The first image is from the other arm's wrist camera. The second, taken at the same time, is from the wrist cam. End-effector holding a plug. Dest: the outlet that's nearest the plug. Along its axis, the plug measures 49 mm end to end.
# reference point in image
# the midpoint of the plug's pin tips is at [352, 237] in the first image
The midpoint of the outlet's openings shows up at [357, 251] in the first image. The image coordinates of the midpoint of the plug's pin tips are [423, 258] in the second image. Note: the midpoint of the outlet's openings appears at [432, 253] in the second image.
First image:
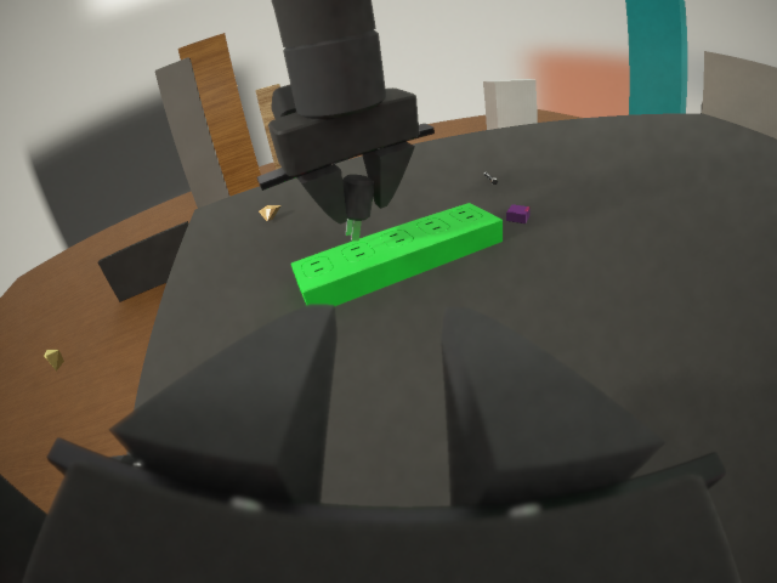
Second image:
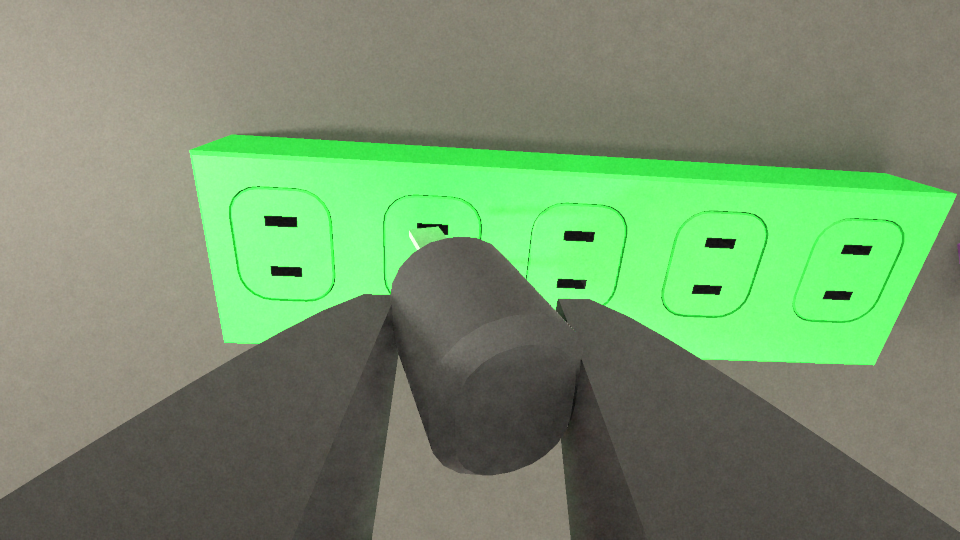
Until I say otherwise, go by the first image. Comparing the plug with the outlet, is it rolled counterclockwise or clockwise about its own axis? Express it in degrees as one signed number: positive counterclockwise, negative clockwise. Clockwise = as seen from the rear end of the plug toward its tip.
2

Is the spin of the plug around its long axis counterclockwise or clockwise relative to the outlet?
counterclockwise

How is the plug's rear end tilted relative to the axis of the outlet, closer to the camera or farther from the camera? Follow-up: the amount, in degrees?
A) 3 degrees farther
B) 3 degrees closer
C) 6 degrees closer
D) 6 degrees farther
A

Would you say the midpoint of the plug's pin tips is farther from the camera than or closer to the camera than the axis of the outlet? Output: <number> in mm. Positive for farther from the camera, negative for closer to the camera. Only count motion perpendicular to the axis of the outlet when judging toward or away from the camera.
3

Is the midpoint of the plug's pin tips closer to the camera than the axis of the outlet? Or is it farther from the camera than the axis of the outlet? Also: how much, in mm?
farther, 3 mm

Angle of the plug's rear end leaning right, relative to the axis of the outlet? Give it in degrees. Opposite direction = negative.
18

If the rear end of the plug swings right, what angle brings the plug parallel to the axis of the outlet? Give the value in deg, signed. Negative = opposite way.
-18
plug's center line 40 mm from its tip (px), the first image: [357, 189]
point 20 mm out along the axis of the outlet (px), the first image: [352, 229]
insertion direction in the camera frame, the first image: [0.15, 0.81, 0.57]
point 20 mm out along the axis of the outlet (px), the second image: [426, 291]
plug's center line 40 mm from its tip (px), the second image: [490, 370]
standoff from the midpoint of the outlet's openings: 11 mm
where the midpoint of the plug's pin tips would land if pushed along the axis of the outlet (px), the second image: [427, 239]
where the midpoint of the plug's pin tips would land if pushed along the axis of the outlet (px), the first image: [354, 250]
